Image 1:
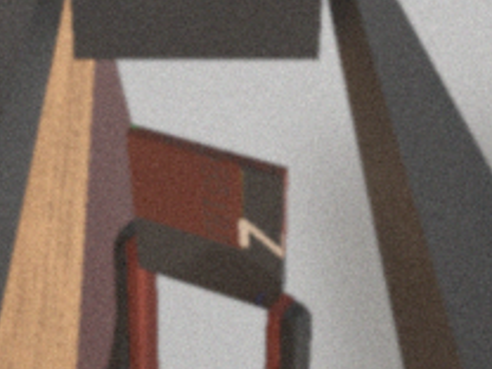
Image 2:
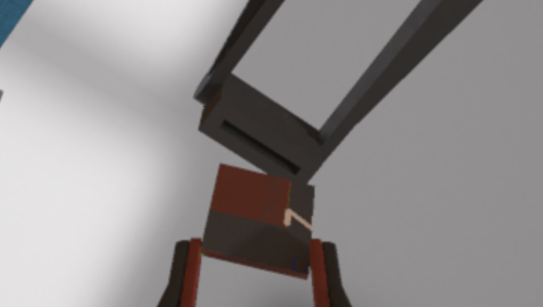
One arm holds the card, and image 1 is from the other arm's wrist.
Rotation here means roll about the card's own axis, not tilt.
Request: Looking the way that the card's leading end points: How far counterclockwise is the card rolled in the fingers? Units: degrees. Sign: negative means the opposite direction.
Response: -12
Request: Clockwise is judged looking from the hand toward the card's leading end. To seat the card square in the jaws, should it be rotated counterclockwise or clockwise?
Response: counterclockwise
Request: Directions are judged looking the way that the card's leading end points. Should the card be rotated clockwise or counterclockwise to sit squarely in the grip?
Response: counterclockwise
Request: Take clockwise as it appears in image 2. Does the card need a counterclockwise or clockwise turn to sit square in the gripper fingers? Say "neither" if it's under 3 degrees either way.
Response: counterclockwise
